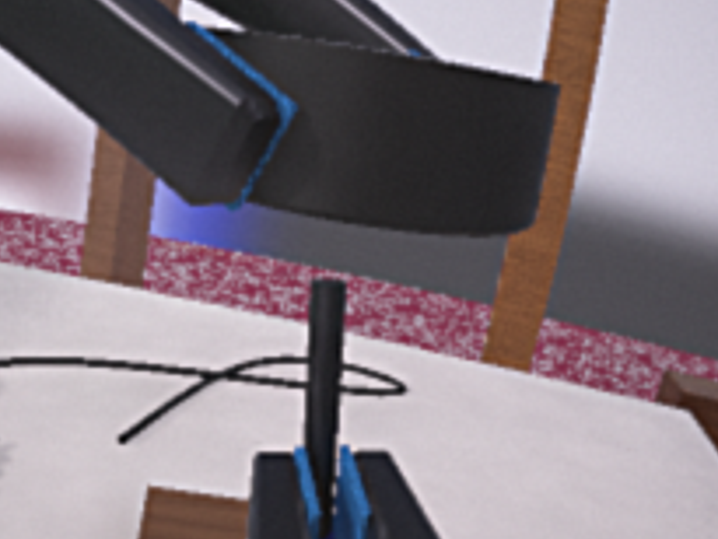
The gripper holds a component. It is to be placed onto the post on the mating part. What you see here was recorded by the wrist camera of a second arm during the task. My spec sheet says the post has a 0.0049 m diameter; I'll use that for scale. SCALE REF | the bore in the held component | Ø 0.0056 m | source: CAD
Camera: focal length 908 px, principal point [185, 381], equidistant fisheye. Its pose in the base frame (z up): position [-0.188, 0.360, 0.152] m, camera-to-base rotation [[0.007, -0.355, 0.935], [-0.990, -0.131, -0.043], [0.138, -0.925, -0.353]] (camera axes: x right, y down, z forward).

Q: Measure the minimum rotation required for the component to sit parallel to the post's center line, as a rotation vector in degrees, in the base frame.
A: [-6, 4, 0]
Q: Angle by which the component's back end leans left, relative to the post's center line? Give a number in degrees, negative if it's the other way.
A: -6.7
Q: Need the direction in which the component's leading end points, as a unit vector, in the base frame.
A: [0.04, -0.03, -1.00]
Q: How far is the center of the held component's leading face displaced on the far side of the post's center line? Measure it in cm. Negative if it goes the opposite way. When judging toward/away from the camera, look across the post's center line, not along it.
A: -0.17
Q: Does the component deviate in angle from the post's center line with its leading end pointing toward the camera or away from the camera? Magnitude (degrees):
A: away, 2.8°
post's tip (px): [328, 281]
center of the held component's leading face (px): [351, 188]
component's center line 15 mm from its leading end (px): [368, 70]
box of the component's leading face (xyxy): [166, 152, 533, 239]
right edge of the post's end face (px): [347, 282]
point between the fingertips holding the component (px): [386, 156]
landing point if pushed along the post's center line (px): [347, 285]
